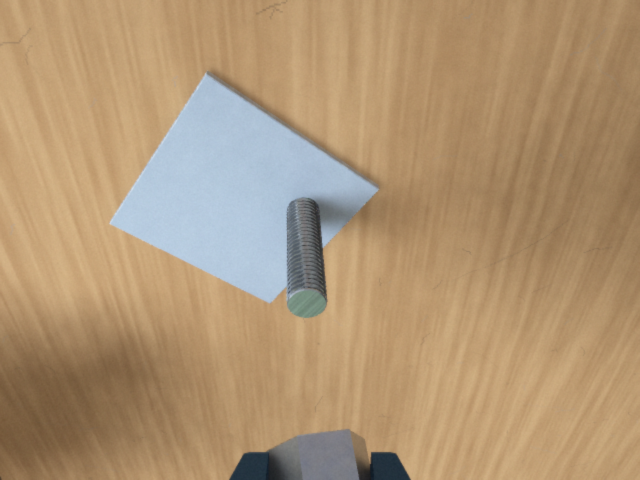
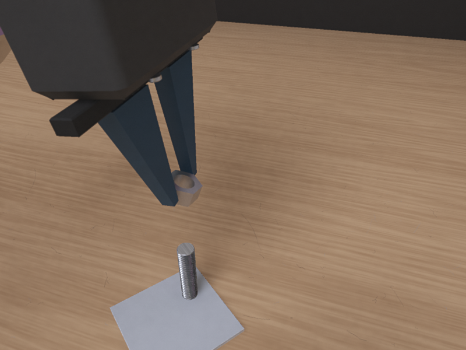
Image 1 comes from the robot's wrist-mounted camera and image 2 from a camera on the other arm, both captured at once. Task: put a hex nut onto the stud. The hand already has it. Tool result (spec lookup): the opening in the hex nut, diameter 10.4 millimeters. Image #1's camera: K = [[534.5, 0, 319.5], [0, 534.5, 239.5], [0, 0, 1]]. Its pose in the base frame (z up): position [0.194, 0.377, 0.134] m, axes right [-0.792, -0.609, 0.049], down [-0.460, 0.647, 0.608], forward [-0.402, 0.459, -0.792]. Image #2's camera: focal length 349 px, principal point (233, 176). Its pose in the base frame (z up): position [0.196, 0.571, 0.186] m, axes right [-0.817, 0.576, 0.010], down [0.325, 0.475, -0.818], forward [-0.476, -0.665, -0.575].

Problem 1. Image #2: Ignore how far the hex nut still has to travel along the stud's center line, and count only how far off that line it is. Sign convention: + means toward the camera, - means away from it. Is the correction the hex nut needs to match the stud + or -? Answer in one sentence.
The correction is +.
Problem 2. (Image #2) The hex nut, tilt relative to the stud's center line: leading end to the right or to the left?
Left
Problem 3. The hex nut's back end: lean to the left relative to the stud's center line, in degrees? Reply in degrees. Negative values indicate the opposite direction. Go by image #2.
-20
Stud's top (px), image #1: (307, 304)
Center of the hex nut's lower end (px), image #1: (316, 443)
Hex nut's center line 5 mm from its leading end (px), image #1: (320, 472)
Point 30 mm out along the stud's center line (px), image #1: (311, 413)
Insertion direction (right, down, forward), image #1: [-0.05, -0.61, 0.79]
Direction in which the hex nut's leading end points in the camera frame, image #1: [-0.16, -0.82, 0.55]
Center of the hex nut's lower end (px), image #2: (179, 194)
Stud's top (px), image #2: (185, 248)
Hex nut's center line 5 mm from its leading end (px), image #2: (182, 187)
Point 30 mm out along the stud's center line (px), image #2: (181, 206)
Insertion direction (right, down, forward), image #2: [-0.01, 0.82, 0.58]
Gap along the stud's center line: 36.9 mm
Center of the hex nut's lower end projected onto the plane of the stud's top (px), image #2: (184, 247)
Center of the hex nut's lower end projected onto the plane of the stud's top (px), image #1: (309, 302)
